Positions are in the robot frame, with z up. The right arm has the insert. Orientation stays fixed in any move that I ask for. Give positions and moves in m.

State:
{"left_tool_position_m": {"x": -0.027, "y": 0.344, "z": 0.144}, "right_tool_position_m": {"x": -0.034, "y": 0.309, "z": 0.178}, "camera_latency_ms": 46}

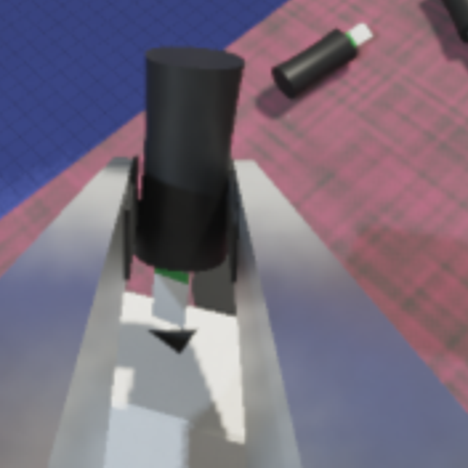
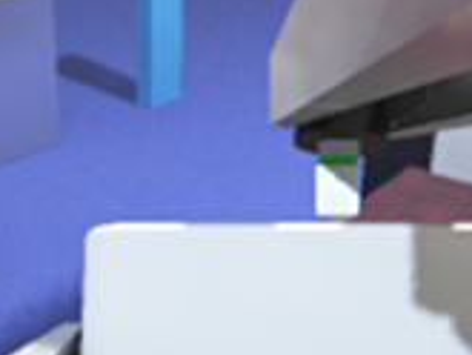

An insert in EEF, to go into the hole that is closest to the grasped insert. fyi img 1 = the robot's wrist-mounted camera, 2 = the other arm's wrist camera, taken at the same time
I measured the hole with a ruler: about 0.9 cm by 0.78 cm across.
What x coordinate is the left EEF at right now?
-0.027 m

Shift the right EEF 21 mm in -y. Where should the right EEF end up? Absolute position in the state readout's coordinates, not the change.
{"x": -0.034, "y": 0.288, "z": 0.178}
